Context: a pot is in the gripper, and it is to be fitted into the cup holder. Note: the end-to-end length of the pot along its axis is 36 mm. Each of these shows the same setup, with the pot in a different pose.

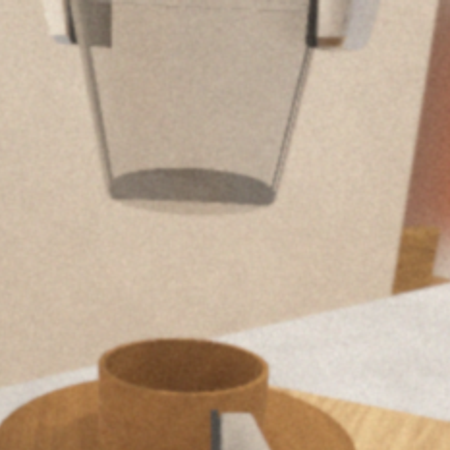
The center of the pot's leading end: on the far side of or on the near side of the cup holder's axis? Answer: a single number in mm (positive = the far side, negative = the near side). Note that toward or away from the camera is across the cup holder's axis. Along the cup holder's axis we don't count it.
-6.8
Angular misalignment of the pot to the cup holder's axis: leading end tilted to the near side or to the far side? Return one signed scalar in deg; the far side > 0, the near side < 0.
7
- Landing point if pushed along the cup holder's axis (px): [184, 373]

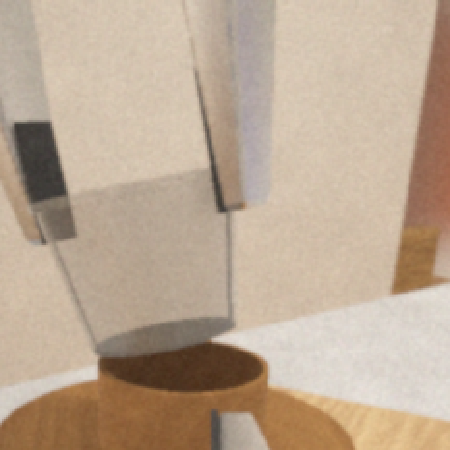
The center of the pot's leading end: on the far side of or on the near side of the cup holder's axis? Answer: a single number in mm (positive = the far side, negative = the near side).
5.6
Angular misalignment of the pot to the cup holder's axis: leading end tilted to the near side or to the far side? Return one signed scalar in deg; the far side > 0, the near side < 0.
-7
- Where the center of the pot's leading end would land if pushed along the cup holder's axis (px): [163, 355]

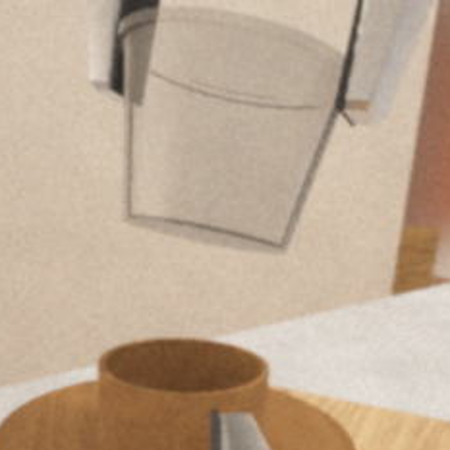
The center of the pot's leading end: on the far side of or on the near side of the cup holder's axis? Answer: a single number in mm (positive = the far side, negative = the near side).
-6.0
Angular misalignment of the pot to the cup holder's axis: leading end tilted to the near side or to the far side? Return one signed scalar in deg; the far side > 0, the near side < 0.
-14
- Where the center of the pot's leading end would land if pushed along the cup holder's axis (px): [198, 372]

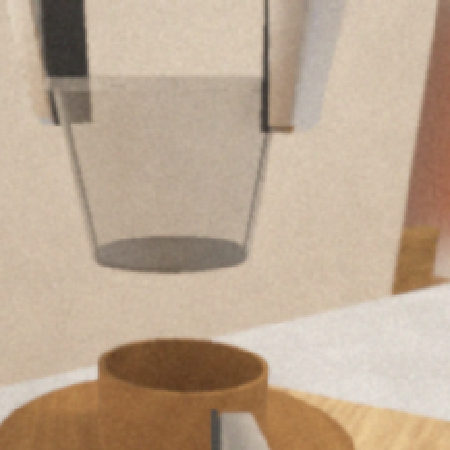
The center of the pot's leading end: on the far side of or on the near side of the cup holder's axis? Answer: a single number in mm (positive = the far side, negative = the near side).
0.4
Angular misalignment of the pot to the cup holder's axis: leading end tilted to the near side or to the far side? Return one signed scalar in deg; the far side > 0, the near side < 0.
1
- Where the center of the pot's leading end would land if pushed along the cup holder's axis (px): [168, 362]

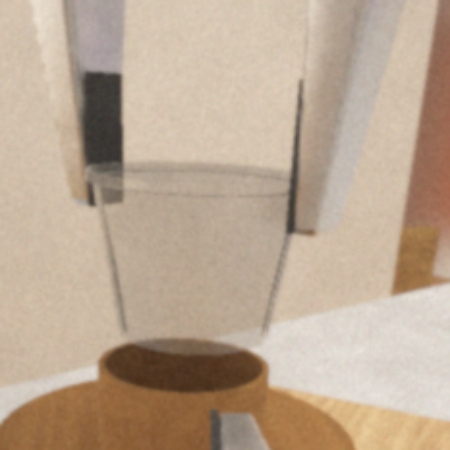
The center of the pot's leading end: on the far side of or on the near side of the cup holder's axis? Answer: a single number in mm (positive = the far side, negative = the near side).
2.5
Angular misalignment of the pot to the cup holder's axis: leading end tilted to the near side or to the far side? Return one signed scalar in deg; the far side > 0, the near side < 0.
0
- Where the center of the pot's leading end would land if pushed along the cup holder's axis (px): [192, 360]

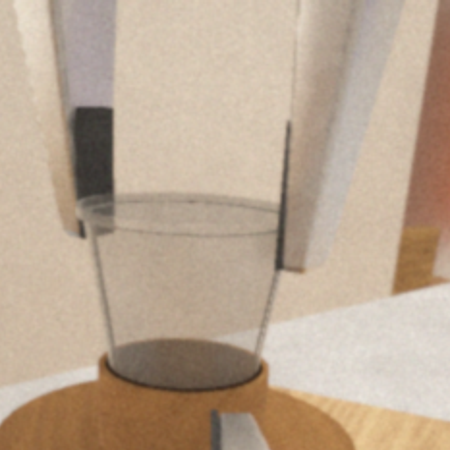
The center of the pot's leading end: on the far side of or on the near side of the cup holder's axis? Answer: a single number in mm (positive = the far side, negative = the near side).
0.0
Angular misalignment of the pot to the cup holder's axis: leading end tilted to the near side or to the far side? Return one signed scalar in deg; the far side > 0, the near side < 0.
0
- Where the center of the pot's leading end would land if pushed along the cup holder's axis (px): [184, 363]
